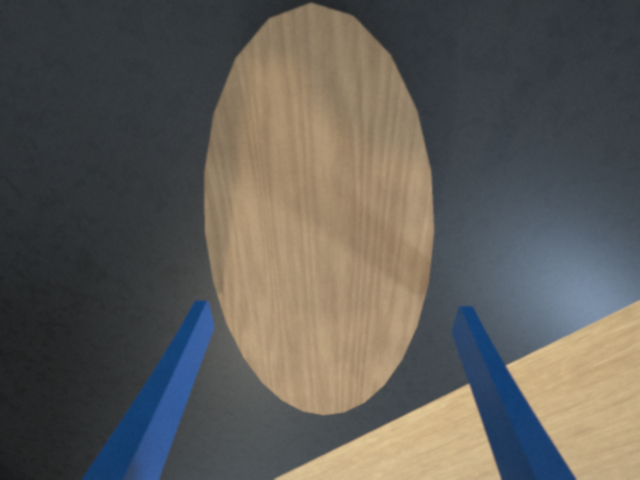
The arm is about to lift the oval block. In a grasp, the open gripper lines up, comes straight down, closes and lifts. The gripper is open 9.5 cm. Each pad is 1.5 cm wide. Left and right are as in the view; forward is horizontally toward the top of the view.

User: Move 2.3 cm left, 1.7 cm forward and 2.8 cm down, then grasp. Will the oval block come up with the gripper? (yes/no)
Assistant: no

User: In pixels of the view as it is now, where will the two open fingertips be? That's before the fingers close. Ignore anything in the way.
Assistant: [172, 237] and [391, 240]

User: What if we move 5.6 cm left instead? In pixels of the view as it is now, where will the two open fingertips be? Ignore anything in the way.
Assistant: [72, 309] and [309, 314]
